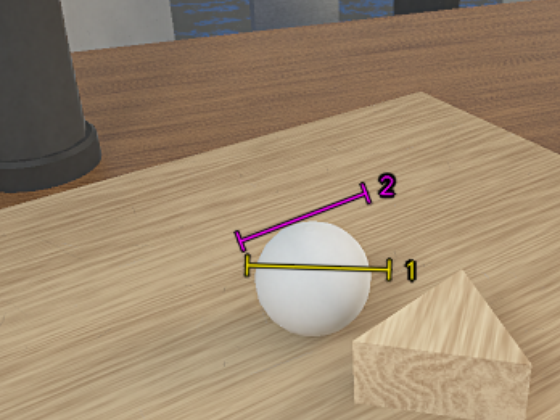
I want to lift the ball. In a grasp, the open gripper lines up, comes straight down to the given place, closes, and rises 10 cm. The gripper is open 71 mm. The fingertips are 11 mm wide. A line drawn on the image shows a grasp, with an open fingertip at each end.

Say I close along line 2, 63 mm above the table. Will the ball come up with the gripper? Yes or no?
No
